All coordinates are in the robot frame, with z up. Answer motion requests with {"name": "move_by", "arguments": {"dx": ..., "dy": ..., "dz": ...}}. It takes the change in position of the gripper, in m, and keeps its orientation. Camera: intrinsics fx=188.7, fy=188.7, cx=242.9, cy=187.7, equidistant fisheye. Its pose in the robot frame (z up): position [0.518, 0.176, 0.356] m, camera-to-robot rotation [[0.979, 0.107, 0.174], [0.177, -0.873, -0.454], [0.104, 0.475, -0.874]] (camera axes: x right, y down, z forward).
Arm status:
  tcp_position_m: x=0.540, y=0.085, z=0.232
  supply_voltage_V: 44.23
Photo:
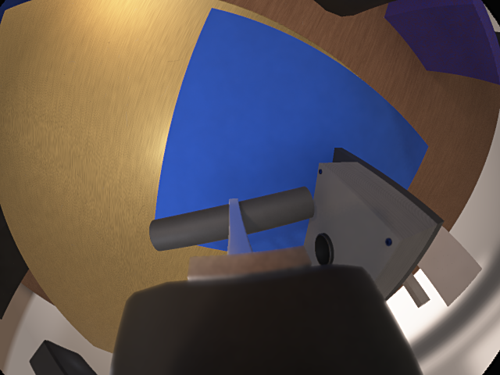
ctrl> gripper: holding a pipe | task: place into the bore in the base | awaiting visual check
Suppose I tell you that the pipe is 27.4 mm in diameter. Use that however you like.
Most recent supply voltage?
44.23 V

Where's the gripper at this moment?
x=0.540, y=0.085, z=0.232
